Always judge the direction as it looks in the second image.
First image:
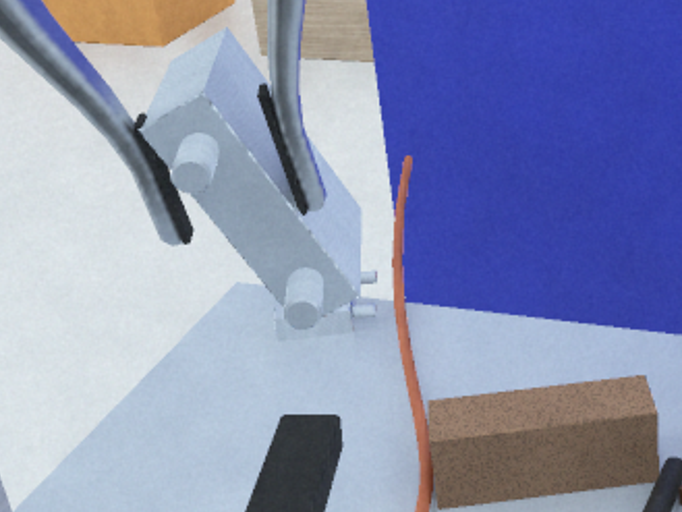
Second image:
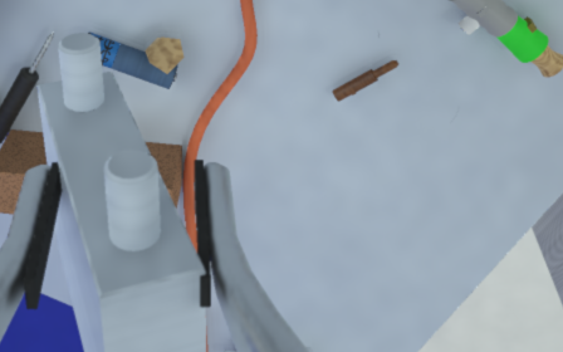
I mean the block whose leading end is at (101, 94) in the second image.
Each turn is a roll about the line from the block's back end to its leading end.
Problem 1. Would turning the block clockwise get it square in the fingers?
Yes

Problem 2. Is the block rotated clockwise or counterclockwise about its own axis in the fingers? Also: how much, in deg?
17 deg counterclockwise

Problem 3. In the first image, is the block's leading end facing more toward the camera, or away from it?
Toward

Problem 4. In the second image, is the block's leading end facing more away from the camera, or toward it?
Toward
